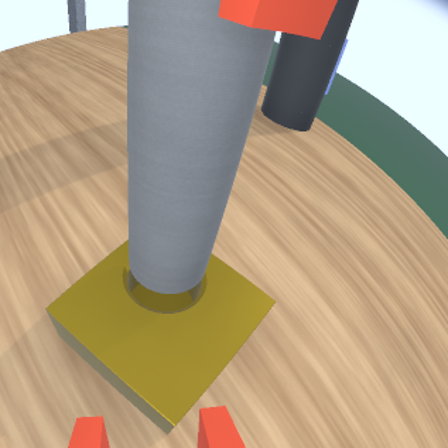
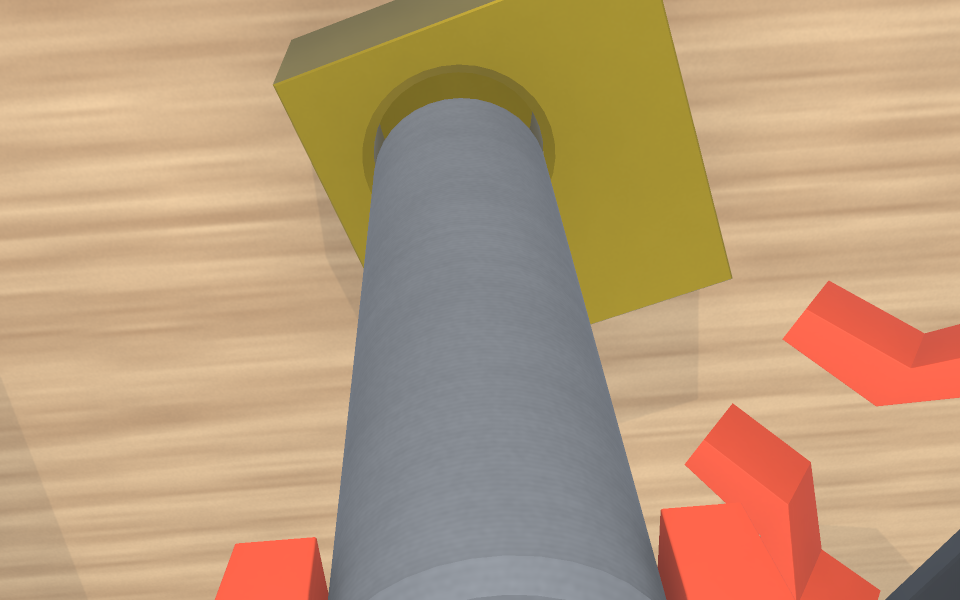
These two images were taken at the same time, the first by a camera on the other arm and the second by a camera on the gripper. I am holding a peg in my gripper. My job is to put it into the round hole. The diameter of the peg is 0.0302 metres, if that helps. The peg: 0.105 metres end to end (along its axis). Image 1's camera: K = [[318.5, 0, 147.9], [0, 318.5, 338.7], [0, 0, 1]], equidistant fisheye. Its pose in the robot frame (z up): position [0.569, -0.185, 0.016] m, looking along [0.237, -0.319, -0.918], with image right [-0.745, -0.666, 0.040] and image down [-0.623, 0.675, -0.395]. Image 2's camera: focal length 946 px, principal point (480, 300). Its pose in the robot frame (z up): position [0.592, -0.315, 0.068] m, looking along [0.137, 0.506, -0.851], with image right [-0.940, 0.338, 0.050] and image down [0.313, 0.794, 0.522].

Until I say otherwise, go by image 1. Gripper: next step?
It's lined up and straight, so slide it straight in.
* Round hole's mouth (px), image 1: (165, 276)
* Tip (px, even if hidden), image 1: (167, 264)
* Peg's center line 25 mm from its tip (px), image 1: (173, 220)
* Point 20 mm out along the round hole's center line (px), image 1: (169, 245)
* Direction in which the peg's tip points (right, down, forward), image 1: [-0.04, 0.39, 0.92]
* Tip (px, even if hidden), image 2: (460, 176)
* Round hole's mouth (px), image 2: (459, 159)
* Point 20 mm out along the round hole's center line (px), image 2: (463, 207)
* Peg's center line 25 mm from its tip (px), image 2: (465, 243)
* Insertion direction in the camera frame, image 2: [-0.05, -0.52, 0.85]
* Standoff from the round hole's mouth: 8.2 mm
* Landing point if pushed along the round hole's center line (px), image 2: (459, 158)
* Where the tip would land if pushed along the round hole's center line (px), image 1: (165, 276)
